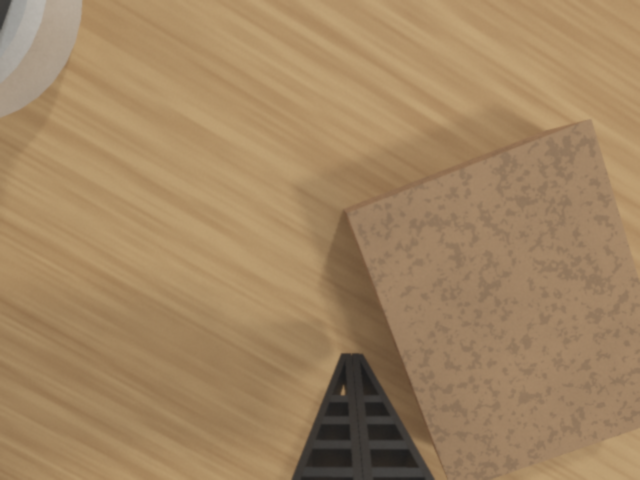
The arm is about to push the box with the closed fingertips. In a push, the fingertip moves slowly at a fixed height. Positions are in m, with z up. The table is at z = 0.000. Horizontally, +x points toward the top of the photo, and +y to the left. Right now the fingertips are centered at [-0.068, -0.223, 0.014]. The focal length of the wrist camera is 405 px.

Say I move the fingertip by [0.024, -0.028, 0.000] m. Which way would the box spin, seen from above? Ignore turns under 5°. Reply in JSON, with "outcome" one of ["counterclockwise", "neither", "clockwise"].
{"outcome": "clockwise"}
